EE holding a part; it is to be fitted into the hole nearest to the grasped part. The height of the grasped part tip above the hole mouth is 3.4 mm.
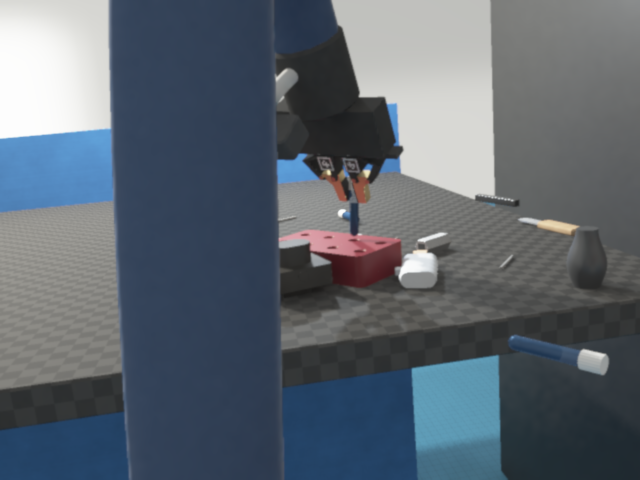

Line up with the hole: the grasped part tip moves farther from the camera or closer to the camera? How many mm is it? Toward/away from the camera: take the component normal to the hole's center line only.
Unclear from this view: somewhere between 11.0 mm closer and 8.0 mm farther. A closer look or another angle would help.
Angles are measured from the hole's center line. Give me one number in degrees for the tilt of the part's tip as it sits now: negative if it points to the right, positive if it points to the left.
+4°
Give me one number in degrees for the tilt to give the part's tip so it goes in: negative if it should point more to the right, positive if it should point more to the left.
-4°
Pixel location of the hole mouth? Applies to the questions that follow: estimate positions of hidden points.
[354, 240]
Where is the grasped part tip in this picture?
[354, 236]
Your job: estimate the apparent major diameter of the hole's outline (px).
10 px
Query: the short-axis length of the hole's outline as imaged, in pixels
2 px
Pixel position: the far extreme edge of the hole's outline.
[354, 238]
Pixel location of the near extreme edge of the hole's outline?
[354, 241]
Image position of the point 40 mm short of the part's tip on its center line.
[354, 198]
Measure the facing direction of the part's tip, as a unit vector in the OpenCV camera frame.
[0.01, 0.98, 0.21]
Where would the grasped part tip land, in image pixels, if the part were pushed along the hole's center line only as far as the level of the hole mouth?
[354, 239]
